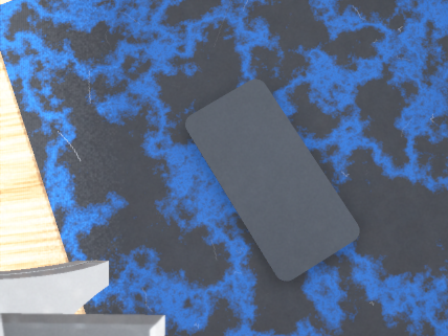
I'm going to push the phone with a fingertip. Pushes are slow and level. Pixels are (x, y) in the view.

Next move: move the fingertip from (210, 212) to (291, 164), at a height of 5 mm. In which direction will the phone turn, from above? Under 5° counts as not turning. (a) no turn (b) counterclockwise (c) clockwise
a

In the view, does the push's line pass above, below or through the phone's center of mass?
Through it

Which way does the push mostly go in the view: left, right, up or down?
right
